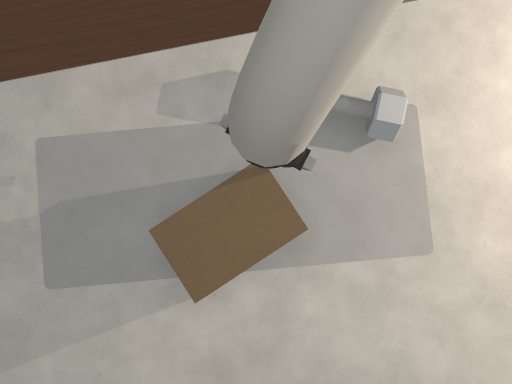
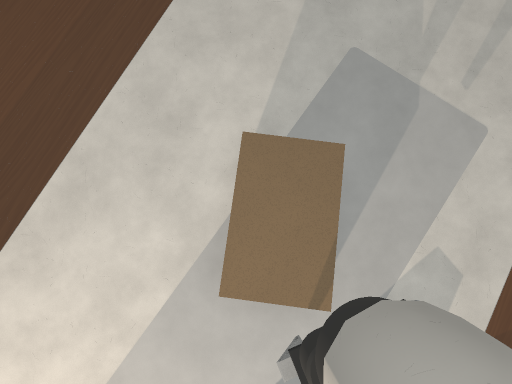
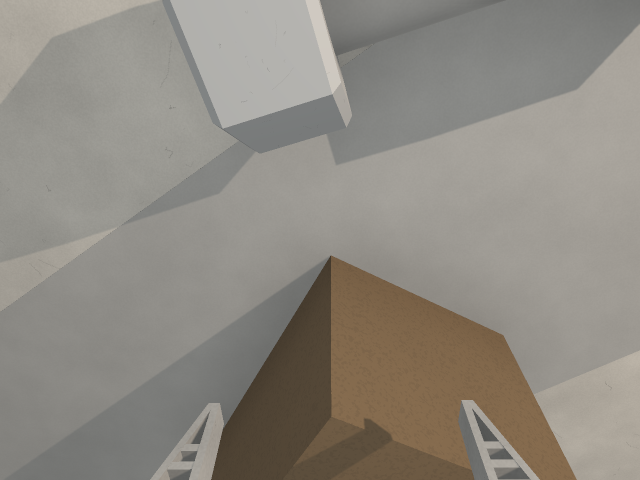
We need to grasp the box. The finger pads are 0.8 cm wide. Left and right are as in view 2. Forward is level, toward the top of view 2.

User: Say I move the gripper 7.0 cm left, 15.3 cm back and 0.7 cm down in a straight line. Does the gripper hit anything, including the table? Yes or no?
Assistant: No
